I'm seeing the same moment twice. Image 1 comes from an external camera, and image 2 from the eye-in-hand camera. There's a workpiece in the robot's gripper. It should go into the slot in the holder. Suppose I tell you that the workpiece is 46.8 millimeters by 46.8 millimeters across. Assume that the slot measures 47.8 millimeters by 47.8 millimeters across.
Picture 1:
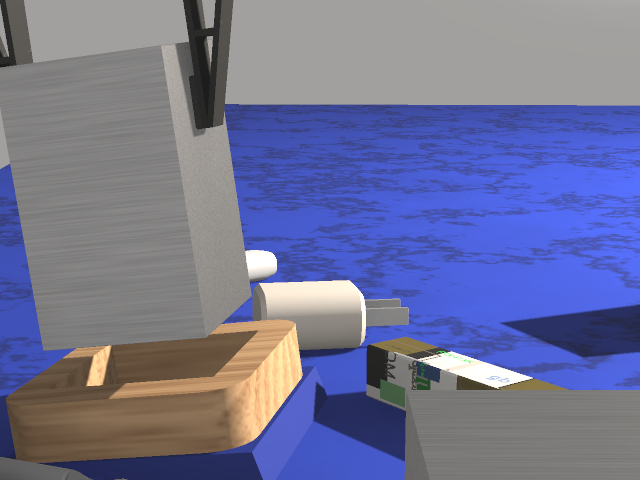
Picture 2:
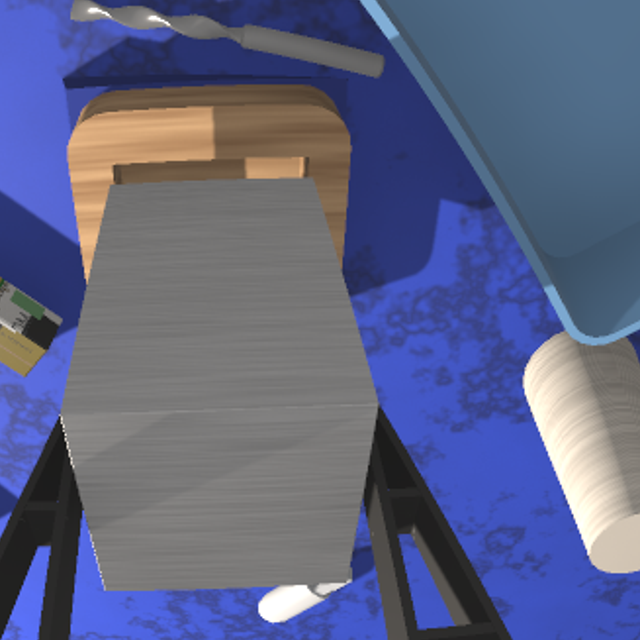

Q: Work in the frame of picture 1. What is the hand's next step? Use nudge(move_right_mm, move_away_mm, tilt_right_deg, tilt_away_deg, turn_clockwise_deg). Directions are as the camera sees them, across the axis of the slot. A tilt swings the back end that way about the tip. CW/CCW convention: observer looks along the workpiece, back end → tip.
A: nudge(0.1, 0.0, 0, 0, 0)

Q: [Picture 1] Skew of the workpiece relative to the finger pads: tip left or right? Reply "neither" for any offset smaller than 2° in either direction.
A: neither
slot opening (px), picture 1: [158, 358]
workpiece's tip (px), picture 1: [152, 322]
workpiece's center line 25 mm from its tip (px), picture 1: [138, 237]
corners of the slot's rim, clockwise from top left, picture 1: [47, 389], [111, 342], [259, 330], [213, 376]
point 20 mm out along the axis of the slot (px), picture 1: [147, 290]
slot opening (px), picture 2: [213, 243]
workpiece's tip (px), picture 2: [214, 265]
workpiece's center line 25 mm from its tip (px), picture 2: [216, 325]
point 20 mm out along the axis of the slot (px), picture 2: [215, 286]
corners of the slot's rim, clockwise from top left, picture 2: [112, 164], [308, 157], [301, 315], [130, 321]
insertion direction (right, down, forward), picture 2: [-0.02, -0.68, 0.73]
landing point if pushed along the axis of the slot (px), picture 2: [213, 243]
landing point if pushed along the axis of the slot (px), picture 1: [158, 358]
